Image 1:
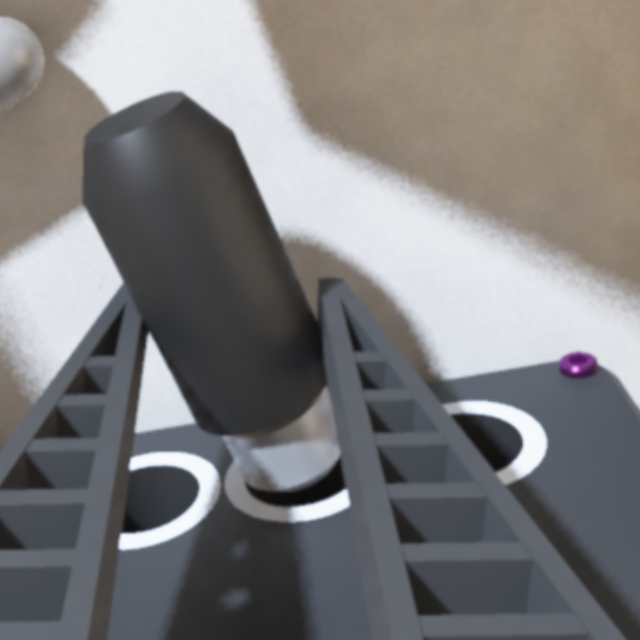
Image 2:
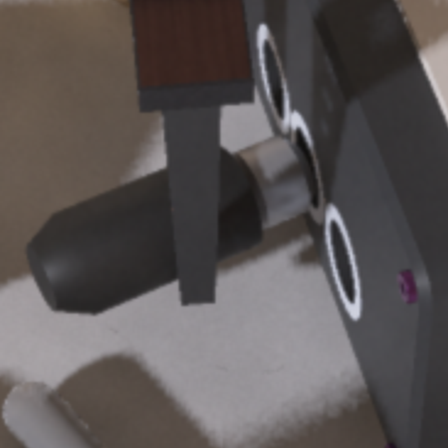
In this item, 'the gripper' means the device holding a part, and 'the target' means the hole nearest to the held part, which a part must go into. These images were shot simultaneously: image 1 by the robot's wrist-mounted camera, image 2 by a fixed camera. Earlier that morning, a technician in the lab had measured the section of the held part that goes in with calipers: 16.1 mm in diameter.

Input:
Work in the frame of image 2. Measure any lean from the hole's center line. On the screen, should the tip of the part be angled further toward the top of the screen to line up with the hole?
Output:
No
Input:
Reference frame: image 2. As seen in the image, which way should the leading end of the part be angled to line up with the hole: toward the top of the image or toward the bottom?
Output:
bottom
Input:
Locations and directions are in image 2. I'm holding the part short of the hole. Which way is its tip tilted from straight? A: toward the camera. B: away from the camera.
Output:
B
